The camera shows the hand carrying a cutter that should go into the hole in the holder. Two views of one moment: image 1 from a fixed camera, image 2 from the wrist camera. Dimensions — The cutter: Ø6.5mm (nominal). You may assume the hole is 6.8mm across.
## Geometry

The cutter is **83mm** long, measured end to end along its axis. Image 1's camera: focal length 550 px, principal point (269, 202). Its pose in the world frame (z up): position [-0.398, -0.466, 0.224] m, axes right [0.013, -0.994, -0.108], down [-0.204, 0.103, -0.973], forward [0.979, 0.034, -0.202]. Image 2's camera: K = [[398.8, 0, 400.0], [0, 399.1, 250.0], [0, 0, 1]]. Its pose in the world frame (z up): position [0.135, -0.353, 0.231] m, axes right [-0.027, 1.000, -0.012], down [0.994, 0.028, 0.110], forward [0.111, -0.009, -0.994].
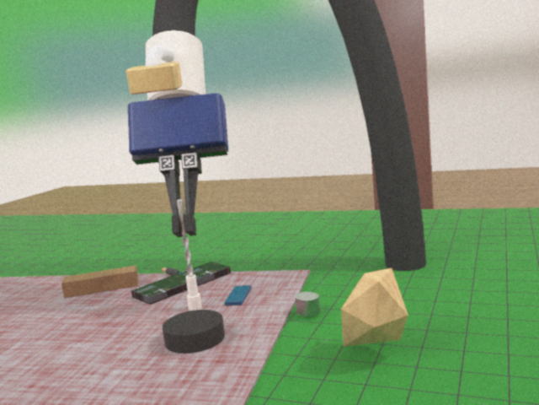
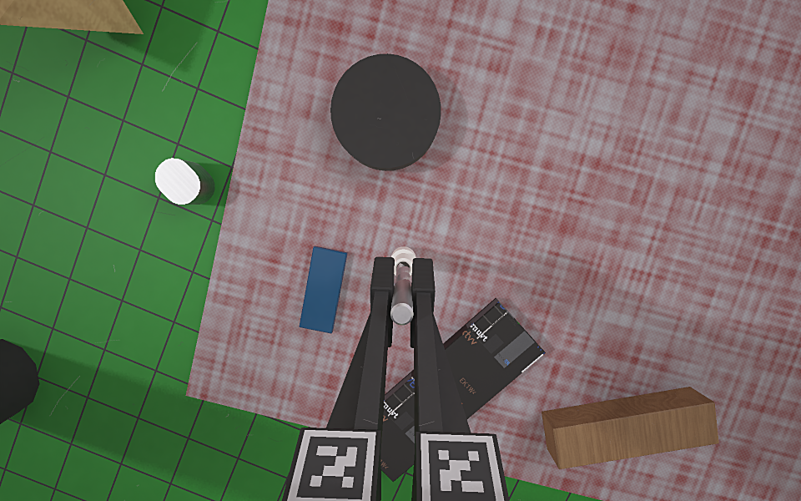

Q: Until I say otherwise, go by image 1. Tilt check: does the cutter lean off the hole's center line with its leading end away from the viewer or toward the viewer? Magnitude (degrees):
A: 0°

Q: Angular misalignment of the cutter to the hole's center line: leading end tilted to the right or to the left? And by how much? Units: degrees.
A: 0°

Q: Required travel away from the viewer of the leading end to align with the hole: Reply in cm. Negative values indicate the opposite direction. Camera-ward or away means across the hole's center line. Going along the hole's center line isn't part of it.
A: 0.00
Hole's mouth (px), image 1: (190, 275)
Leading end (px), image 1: (190, 275)
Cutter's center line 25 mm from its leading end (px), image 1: (187, 252)
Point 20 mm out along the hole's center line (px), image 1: (188, 258)
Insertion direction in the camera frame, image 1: [0.11, 0.97, 0.20]
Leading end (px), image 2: (403, 268)
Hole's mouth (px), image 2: (403, 268)
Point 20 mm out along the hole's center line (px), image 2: (403, 275)
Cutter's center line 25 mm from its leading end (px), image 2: (403, 278)
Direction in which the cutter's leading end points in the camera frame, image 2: [0.01, -0.11, 0.99]
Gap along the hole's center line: 0.11 cm
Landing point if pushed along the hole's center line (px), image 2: (403, 268)
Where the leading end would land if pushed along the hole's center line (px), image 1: (190, 275)
